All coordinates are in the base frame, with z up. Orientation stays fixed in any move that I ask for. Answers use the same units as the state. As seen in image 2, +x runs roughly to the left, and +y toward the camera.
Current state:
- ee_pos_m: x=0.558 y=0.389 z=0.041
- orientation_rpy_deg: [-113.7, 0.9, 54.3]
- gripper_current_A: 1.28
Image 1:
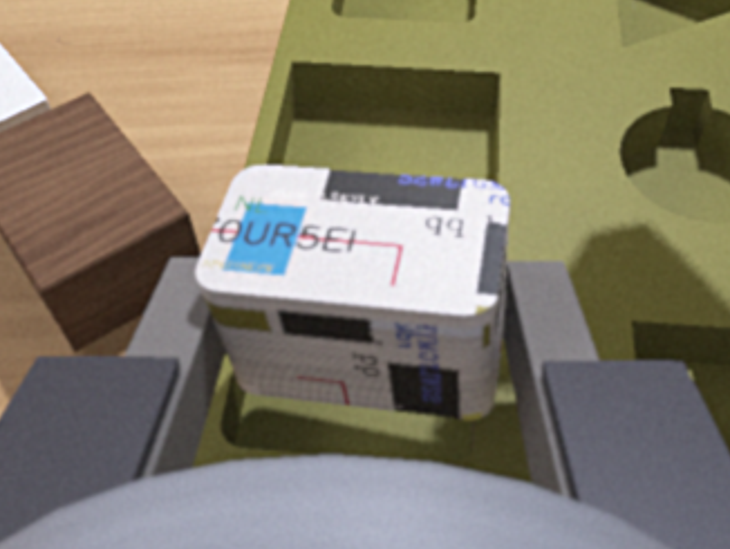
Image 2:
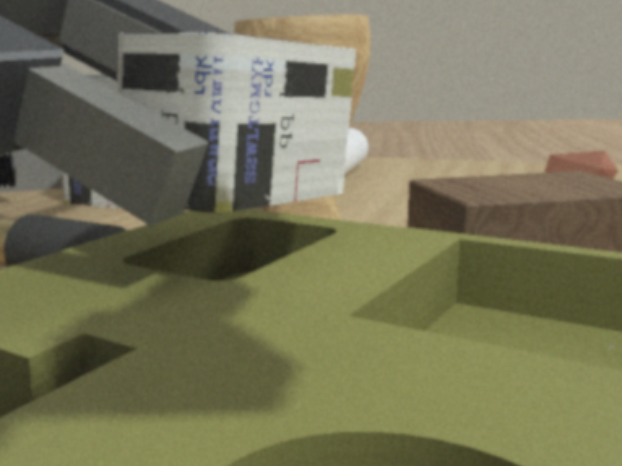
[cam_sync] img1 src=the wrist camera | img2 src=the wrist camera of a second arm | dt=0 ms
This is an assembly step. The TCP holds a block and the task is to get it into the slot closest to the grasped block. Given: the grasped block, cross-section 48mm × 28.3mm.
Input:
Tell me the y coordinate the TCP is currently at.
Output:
0.389
